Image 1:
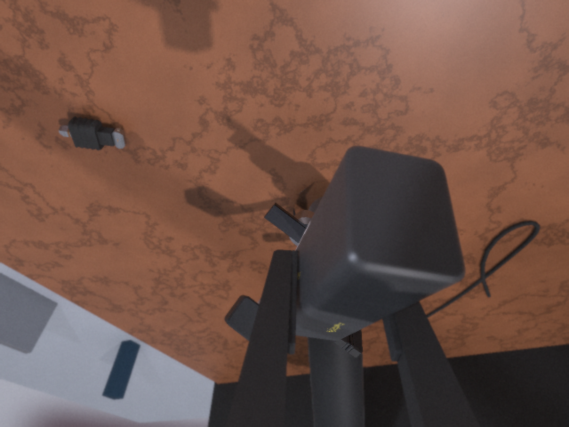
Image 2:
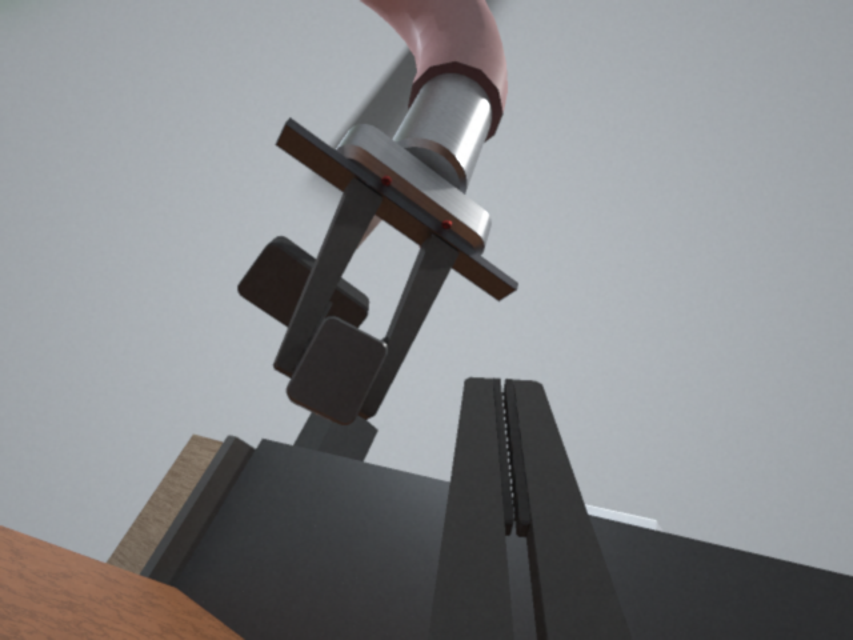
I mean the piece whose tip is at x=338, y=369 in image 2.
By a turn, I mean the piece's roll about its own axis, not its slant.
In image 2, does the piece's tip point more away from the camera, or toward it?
Toward
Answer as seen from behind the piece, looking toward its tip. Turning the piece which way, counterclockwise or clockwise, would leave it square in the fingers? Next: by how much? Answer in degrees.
Counterclockwise, 2°
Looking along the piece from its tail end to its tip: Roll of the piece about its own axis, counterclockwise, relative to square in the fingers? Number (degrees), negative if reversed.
-2
